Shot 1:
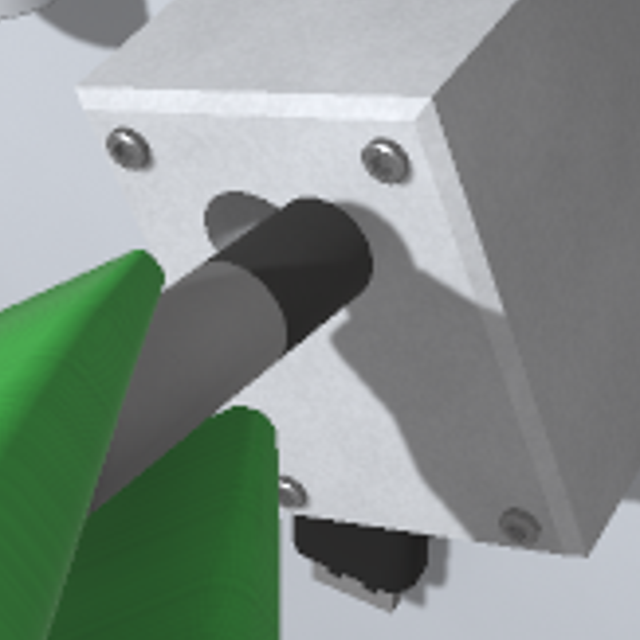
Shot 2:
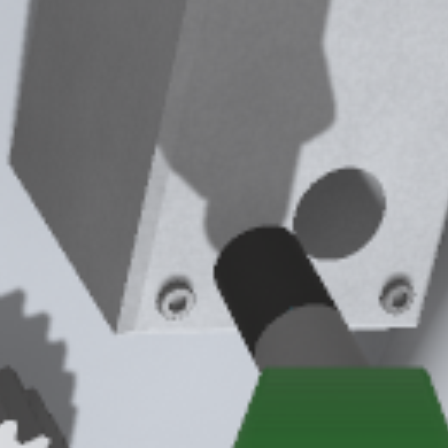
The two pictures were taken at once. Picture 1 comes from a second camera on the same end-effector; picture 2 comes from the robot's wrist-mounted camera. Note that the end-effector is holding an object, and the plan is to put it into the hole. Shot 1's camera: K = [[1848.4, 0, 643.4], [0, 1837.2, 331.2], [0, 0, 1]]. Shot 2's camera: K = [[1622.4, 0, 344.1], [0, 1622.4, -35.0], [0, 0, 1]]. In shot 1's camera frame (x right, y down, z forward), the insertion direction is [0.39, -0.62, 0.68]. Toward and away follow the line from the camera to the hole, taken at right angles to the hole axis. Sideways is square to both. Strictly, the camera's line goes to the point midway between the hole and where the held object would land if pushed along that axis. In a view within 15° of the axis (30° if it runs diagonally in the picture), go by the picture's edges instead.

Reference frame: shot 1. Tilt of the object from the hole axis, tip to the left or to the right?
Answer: right

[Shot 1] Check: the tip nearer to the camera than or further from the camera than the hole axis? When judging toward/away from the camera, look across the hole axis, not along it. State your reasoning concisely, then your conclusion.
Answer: Shot 1: tip at (325, 247), hole at (258, 242)
Shot 2: tip at (256, 260), hole at (340, 214)
Let g be the gap along the axis, d the offset away from shot 1's camera, and s the offset to the right in shot 1
s ≈ 4.9 mm
In shot 1 it looks -3.6 mm out along the axis: 0.79 g + 0.61 d - 0.01 s = -3.6
In shot 2 it looks -10.3 mm across the axis (right is positive): 0.98 d + 0.21 s = -10.3
Solving: g = 4.4 mm, d = -11.6 mm
Answer: nearer

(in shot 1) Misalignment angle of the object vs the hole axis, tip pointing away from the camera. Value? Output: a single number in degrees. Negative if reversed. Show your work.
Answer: Tip at (325, 247)
20 mm back along its center line: (189, 351)
If it were straight, that would be at (203, 389)
The difference has a component of 16.8 px nearer to the camera
At about 6.76 px/mm, that's 16.8 / 6.76 = 2.5 mm
Its tail end leans asin(2.5 / 20) = 7° that way, so its tip points further from the camera
Answer: +7
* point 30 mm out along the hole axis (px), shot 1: (71, 449)
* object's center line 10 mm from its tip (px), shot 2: (287, 319)
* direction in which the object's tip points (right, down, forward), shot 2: [-0.38, -0.49, 0.78]
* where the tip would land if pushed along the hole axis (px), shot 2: (241, 241)
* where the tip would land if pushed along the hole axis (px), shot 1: (350, 219)
